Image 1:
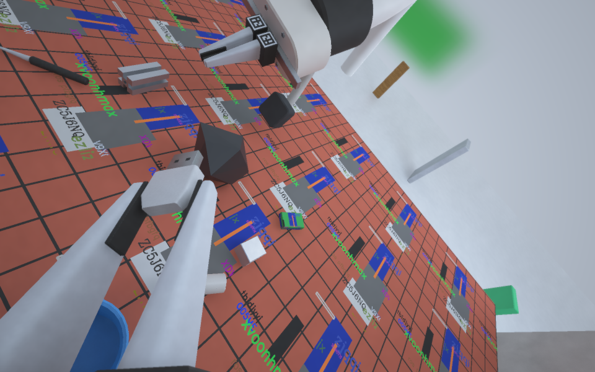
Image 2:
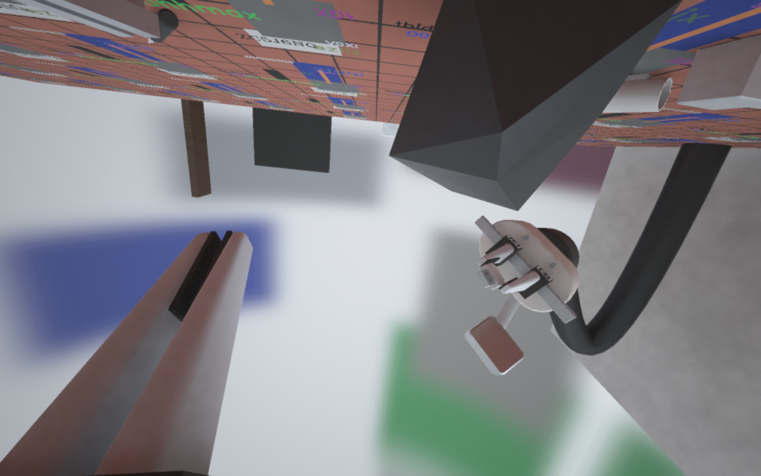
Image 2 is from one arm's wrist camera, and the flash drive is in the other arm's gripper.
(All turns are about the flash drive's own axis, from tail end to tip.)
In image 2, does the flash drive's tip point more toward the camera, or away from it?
Toward

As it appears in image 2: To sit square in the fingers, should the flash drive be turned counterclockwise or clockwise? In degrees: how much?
Counterclockwise, 10.6°

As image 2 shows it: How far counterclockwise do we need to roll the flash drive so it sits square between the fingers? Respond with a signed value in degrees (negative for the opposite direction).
10.6
